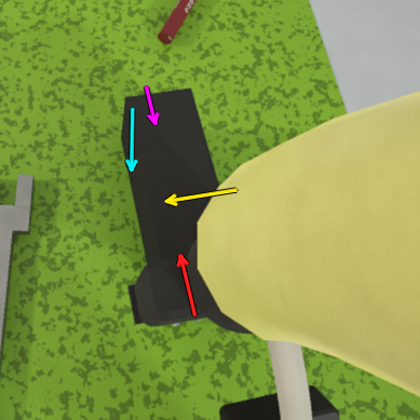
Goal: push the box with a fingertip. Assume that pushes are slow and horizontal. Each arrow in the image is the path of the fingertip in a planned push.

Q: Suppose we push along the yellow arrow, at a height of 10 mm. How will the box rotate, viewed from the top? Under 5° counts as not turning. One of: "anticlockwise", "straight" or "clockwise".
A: straight

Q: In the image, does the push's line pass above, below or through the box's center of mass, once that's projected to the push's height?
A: Through it

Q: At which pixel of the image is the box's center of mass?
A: (171, 189)

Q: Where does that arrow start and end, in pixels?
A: From (235, 190) to (166, 201)
